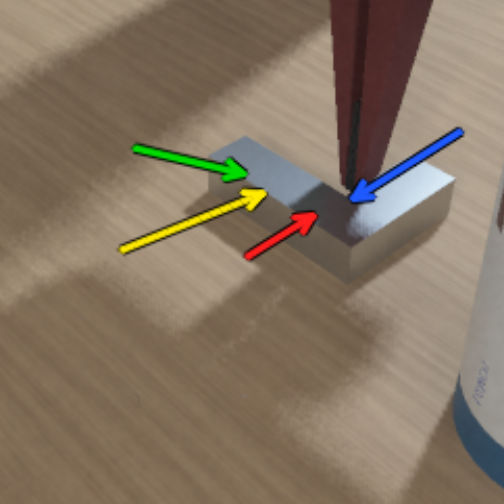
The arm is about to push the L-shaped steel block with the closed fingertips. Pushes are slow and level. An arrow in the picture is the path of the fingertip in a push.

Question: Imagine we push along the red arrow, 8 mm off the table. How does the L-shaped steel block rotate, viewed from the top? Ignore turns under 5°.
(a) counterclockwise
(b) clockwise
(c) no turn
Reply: c
